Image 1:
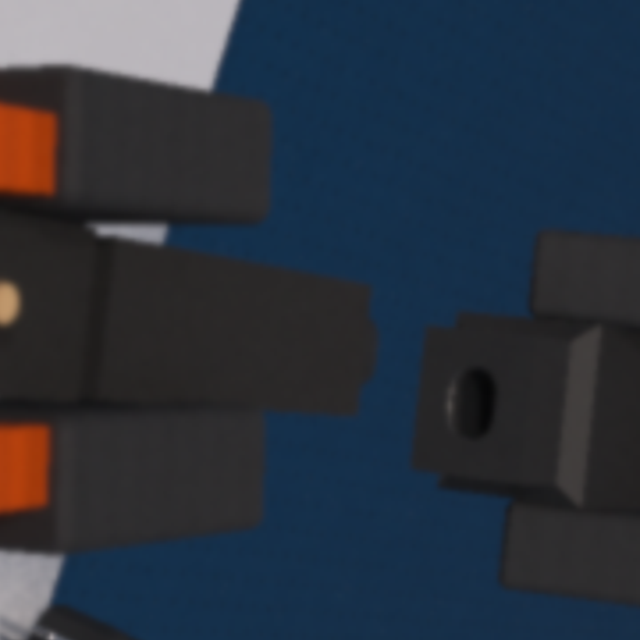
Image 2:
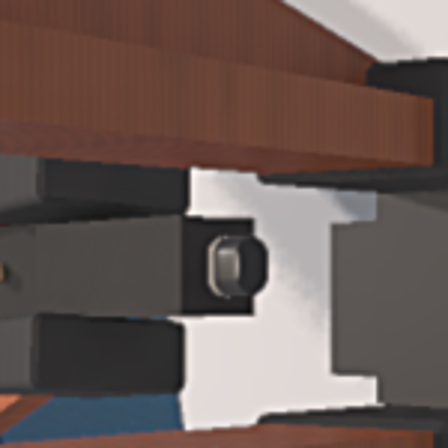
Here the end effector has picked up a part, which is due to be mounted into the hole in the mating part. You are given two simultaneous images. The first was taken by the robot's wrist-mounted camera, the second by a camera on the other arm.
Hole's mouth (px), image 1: (472, 403)
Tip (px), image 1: (357, 351)
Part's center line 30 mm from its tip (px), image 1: (81, 315)
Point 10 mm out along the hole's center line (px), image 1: (407, 397)
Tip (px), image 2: (252, 265)
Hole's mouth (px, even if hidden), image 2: (382, 299)
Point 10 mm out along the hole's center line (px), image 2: (305, 299)
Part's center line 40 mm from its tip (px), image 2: (37, 272)
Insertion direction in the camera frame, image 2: [0.62, -0.01, -0.78]
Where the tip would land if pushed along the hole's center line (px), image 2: (381, 261)
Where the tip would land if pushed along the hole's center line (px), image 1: (476, 366)
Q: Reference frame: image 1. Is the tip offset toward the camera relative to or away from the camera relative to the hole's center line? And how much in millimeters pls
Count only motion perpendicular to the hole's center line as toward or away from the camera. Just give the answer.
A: 0 mm
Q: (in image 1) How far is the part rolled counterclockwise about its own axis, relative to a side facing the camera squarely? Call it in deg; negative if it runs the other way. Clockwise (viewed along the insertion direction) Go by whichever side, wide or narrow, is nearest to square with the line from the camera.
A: 1
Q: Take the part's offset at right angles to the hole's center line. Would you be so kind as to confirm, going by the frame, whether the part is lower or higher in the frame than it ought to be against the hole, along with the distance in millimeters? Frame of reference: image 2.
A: Higher, 3 mm
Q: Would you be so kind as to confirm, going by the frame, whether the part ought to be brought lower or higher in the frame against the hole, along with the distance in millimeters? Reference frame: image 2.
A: Lower, 3 mm
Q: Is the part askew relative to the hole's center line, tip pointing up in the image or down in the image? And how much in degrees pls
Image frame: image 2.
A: 0°
